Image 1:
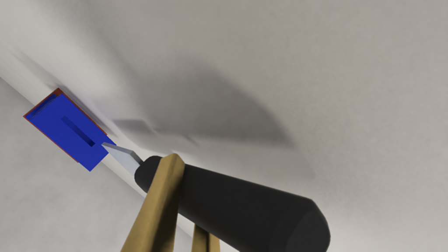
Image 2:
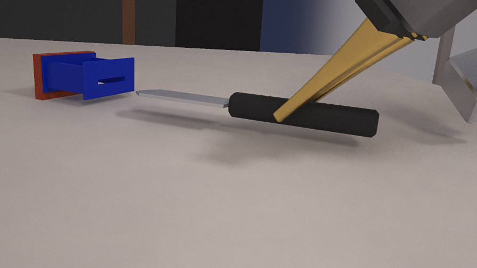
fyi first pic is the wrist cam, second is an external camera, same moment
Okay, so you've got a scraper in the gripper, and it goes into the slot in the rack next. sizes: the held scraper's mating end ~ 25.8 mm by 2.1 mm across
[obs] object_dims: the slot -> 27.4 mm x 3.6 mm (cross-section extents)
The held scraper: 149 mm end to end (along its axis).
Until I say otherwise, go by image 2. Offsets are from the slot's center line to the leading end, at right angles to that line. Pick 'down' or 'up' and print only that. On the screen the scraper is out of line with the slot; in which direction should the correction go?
up
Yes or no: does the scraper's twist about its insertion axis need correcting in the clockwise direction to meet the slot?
No
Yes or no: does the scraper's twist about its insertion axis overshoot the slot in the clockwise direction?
Yes
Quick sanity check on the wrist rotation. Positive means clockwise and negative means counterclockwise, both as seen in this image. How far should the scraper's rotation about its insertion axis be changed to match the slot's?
-3°
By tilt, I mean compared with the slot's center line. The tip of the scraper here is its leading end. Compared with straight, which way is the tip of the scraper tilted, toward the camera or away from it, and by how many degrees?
Toward the camera, 5°
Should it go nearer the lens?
No
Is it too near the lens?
Yes
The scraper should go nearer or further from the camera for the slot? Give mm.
Further, 17.1 mm.
